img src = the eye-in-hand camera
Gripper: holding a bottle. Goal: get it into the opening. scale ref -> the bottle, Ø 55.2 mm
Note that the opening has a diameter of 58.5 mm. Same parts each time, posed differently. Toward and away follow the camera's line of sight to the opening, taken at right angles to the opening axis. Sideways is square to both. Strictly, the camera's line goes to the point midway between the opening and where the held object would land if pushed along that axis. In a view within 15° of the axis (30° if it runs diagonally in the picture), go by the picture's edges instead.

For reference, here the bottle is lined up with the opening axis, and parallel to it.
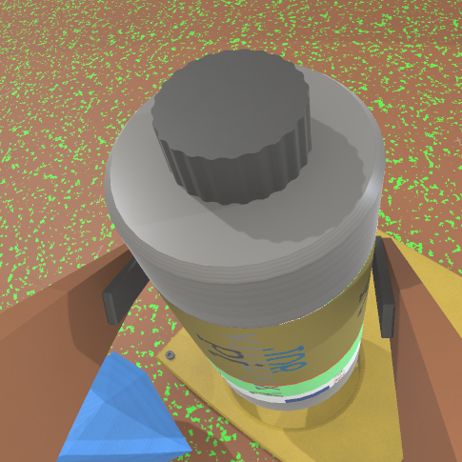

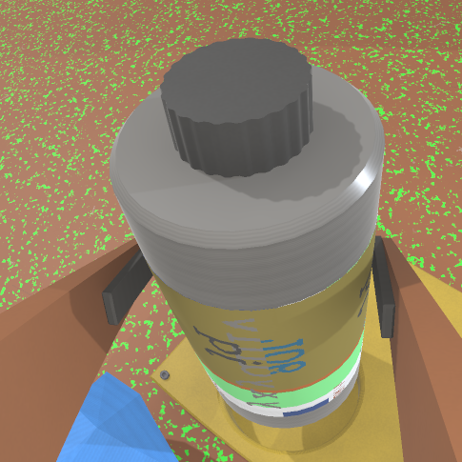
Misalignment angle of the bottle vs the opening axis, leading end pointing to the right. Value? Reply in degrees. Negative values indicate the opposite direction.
-2
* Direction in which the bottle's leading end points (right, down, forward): [-0.02, 0.70, 0.71]

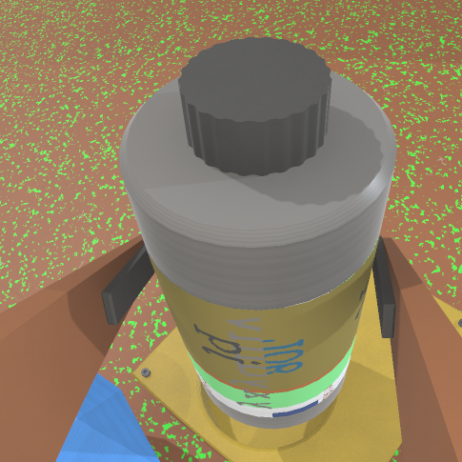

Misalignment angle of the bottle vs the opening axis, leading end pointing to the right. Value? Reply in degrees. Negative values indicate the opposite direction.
-5
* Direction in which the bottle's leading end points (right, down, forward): [-0.09, 0.71, 0.70]

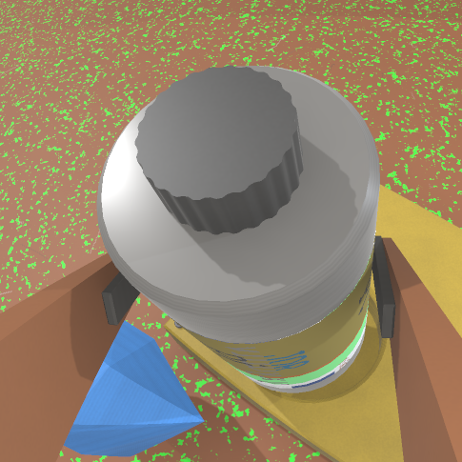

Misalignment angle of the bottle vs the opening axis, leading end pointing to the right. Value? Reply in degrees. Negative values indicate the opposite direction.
3
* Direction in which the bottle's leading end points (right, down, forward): [0.02, 0.53, 0.85]

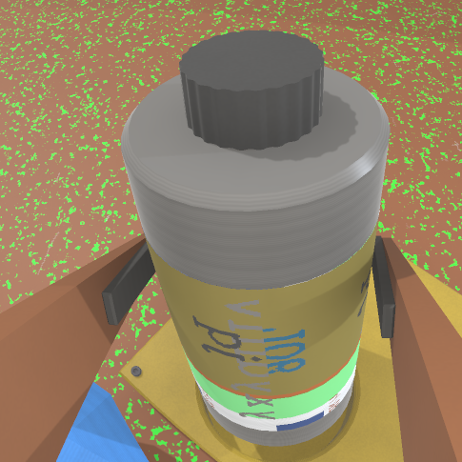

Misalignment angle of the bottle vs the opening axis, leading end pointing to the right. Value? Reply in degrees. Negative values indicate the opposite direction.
5
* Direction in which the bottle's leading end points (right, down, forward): [-0.06, 0.78, 0.62]
